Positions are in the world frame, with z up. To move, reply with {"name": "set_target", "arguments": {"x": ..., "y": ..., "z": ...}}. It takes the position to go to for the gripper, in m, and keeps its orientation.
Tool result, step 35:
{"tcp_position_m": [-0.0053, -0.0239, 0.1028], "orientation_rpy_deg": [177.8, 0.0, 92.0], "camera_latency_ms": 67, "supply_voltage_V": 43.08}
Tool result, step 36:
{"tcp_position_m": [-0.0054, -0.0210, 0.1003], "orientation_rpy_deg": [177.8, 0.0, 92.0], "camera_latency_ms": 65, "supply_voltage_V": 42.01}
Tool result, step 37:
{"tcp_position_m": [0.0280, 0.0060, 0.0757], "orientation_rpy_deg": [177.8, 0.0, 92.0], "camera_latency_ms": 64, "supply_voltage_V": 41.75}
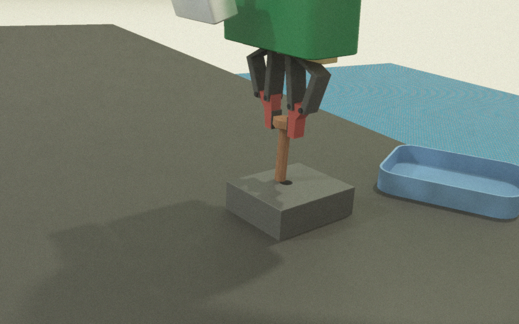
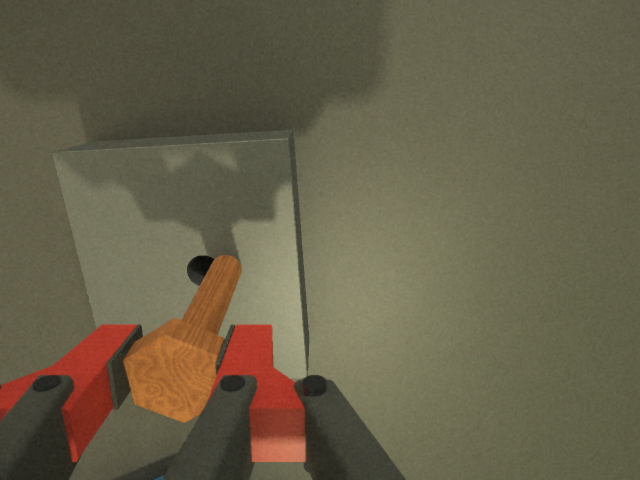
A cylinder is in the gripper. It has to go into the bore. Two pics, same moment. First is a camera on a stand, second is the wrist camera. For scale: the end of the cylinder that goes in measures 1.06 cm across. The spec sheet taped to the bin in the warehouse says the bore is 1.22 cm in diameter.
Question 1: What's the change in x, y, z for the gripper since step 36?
[0.0334, 0.0270, -0.0246]

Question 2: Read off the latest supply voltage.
41.75 V
